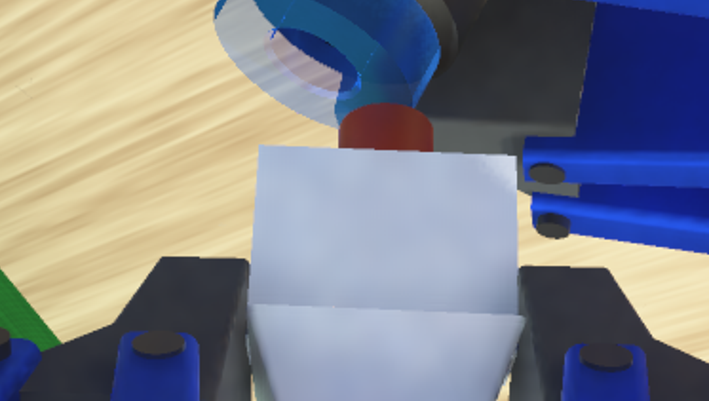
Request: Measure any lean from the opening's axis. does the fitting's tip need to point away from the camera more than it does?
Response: no
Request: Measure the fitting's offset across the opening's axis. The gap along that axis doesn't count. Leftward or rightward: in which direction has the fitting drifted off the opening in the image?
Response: Rightward
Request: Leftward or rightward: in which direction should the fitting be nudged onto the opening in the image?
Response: Leftward
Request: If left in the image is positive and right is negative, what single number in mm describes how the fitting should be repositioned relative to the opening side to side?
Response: +10.9 mm
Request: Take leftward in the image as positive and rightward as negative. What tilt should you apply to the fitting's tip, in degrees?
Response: -23°
